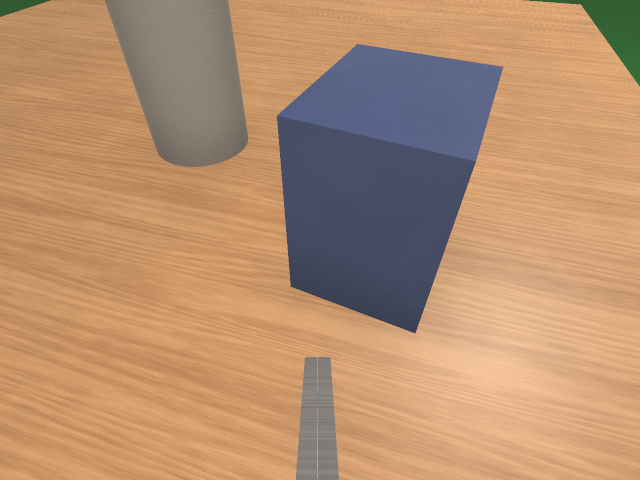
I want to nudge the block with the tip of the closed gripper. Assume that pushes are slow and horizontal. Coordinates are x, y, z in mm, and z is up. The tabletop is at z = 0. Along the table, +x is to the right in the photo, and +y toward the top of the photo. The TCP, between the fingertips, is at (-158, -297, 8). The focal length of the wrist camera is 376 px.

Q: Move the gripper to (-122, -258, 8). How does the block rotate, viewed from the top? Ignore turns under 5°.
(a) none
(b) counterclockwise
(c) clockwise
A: b
